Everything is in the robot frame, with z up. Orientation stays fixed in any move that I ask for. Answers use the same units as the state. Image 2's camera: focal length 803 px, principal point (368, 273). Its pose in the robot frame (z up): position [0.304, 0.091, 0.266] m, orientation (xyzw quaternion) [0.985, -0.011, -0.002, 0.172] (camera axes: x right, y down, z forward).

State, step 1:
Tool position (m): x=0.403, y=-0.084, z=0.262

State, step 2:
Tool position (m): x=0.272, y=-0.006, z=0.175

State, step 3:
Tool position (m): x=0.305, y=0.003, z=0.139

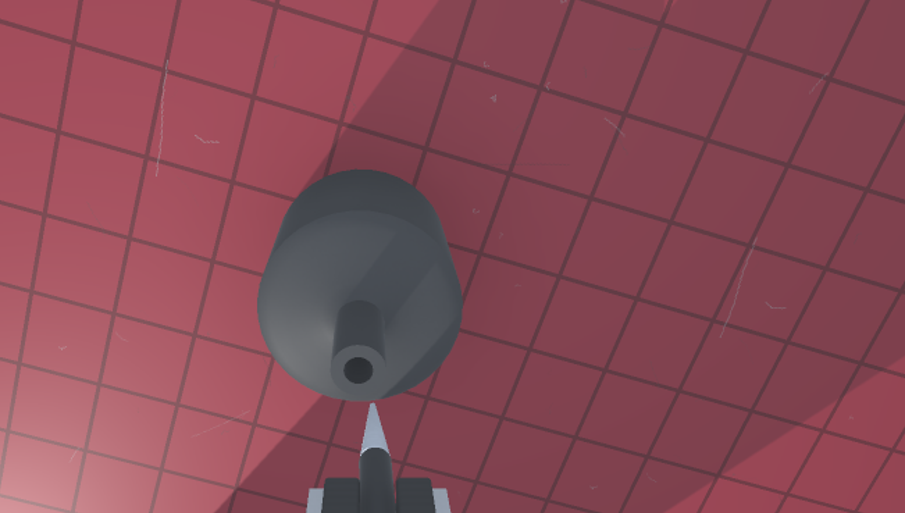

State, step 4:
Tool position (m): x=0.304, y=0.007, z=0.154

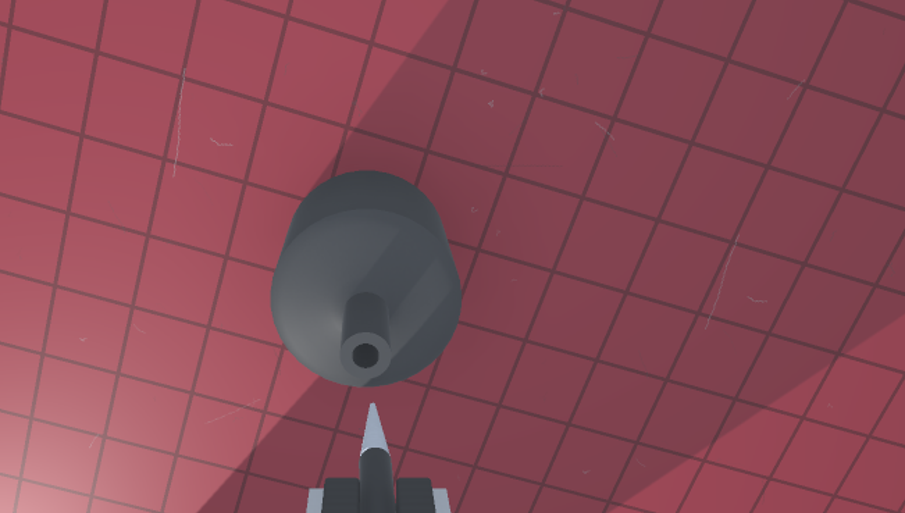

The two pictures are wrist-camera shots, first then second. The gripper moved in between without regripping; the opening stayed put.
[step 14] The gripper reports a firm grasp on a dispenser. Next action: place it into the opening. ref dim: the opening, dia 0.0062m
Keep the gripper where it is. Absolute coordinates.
x=0.304, y=0.007, z=0.154
